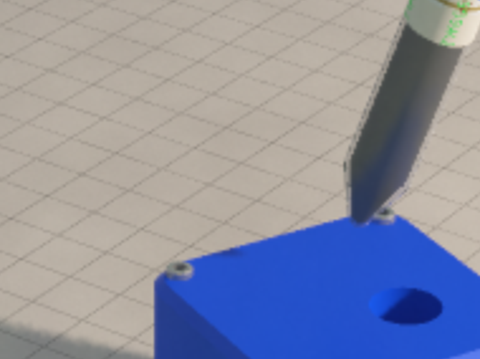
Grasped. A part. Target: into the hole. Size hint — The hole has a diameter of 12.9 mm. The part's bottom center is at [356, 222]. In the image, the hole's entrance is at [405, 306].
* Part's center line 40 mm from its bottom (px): [434, 35]
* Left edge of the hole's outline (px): [369, 304]
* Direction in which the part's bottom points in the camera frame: [-0.32, 0.69, 0.64]
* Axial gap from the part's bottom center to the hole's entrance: 10.7 mm
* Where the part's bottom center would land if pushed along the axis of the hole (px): [354, 275]
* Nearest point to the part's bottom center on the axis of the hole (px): [409, 252]
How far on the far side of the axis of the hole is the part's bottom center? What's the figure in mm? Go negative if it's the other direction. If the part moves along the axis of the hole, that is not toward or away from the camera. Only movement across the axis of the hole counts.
9.6
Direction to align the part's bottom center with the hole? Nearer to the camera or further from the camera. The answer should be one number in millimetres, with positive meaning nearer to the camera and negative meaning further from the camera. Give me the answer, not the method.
9.6
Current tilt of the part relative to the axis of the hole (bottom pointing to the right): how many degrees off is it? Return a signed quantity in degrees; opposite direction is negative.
-17
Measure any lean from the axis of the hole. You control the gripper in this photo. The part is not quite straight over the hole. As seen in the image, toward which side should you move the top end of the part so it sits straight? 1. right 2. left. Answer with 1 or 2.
2
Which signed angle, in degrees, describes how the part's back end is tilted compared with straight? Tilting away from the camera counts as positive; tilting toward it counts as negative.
-7°
